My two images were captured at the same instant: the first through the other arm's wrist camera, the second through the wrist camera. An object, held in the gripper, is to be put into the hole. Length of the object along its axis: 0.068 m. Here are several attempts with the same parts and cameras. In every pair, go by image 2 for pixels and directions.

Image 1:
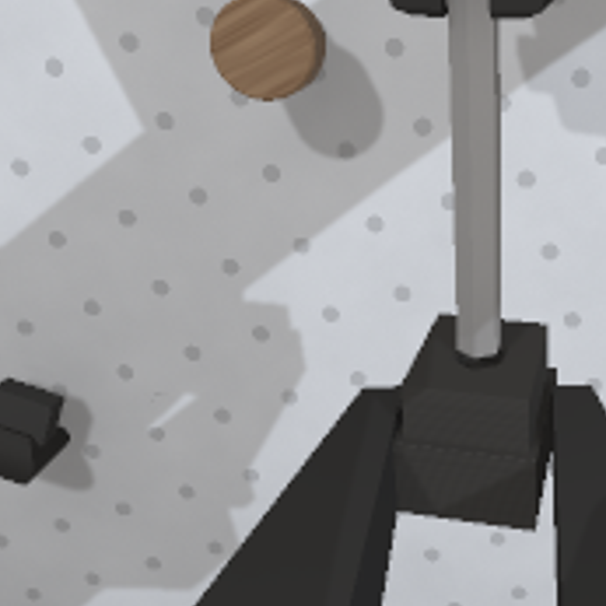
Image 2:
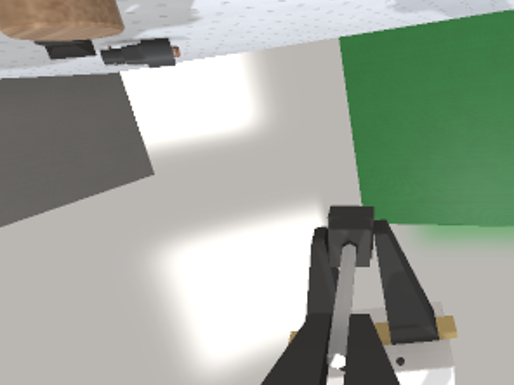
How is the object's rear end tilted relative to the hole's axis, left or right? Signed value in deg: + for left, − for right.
0
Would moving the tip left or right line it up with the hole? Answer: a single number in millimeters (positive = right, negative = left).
0.0
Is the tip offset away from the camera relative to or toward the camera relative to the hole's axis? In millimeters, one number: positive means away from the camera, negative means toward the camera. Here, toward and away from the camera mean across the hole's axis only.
0.0
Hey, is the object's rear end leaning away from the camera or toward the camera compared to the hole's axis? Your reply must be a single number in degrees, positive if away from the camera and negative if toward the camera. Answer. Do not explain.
0
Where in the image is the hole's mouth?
[349, 248]

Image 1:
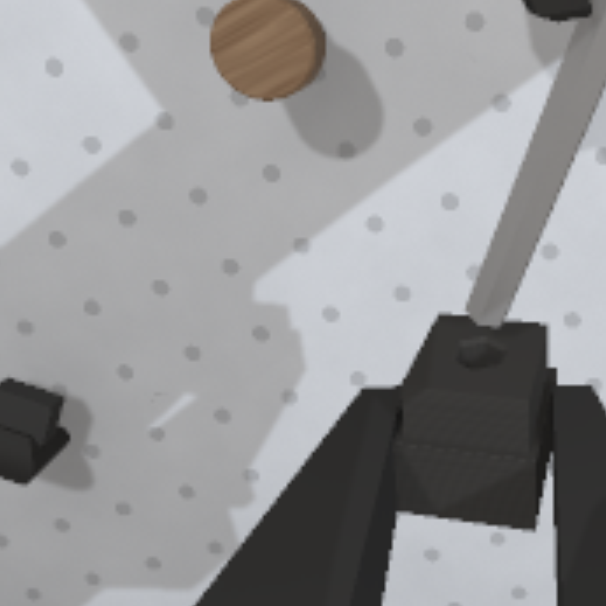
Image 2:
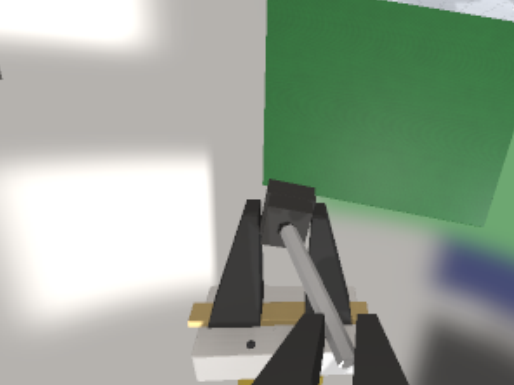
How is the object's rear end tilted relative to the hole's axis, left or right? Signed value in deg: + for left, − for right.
-19
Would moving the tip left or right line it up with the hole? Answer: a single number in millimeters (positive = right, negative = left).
-0.7
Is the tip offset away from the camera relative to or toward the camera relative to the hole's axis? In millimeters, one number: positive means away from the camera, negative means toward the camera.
-3.3
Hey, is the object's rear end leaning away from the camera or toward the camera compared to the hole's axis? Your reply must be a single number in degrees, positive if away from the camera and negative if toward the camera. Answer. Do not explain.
+8
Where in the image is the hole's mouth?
[286, 229]
